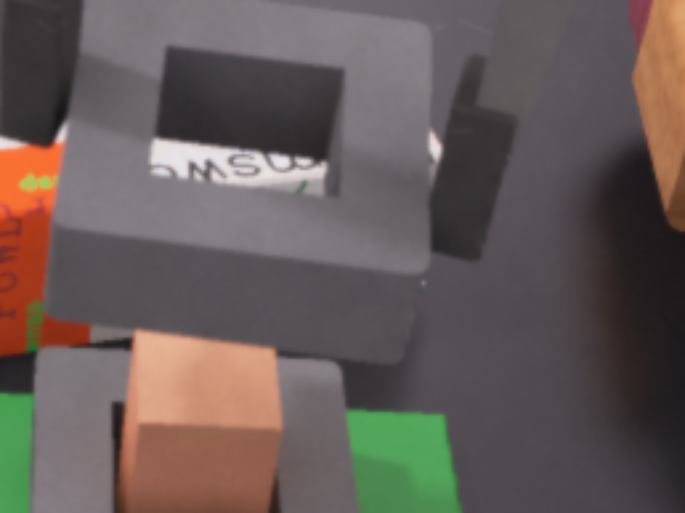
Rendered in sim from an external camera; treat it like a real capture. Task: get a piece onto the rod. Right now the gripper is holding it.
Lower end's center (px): (233,213)
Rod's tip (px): (207,375)
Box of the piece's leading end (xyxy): [40, 73, 407, 368]
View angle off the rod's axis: 47°
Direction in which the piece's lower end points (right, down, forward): [-0.07, 0.68, 0.73]
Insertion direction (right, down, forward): [-0.06, 0.77, 0.64]
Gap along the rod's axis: 21.4 mm
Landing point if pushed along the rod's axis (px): (213,354)
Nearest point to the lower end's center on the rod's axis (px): (227,233)
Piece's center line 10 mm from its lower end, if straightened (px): (243,141)

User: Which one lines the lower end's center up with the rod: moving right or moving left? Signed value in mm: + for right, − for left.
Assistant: -0.3

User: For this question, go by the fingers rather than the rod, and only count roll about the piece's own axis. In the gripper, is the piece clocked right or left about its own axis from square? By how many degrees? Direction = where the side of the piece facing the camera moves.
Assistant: 11° right

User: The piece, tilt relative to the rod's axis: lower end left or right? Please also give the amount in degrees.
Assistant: 2° left

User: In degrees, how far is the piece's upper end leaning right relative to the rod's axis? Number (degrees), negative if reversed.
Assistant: 2

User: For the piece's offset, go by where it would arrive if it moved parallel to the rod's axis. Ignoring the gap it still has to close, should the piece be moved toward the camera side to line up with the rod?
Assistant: Yes

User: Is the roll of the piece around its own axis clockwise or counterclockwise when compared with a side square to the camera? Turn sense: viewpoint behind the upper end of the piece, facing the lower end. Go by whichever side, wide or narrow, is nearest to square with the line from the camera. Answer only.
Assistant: Counterclockwise

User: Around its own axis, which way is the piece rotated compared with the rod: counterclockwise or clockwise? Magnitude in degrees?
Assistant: 6° clockwise

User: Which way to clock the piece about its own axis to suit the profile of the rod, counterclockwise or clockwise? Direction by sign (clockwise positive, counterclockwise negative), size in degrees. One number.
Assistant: -6

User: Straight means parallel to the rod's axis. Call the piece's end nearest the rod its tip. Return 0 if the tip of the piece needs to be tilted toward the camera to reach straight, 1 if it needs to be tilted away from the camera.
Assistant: 0
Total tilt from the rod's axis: 7°
